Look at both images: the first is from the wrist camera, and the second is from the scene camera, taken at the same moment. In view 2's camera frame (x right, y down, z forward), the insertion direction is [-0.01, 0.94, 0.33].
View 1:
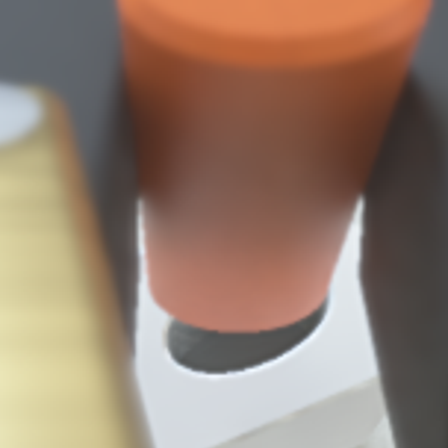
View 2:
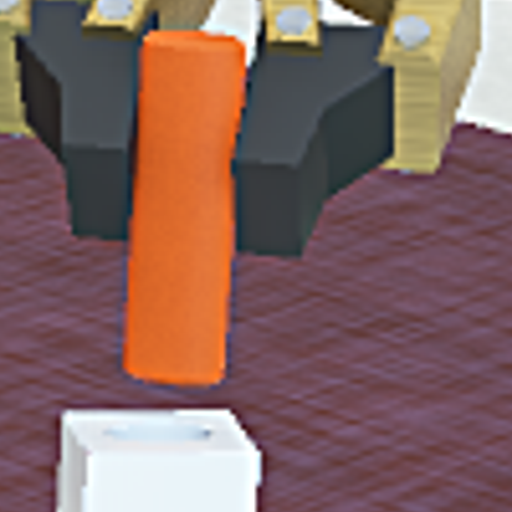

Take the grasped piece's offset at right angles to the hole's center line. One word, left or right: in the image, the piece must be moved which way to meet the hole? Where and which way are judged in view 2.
left
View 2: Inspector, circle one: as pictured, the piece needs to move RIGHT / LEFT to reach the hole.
Left
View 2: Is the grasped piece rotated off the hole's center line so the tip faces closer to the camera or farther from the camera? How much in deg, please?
0°
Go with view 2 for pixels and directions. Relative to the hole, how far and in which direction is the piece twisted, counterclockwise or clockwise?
It's twisted 22° clockwise.
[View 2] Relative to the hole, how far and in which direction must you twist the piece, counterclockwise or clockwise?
Twist it 22° counterclockwise.
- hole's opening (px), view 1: [249, 316]
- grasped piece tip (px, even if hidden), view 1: [237, 287]
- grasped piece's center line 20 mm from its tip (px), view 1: [248, 197]
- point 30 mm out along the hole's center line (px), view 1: [271, 186]
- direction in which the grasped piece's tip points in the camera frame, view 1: [0.00, 0.54, 0.84]
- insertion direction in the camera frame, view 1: [0.00, 0.54, 0.84]
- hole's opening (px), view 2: [160, 431]
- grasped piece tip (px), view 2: [172, 378]
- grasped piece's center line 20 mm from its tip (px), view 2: [181, 234]
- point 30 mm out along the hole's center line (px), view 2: [173, 216]
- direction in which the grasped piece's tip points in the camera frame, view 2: [-0.01, 0.94, 0.33]
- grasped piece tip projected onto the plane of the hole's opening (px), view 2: [168, 433]
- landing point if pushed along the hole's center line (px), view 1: [234, 314]
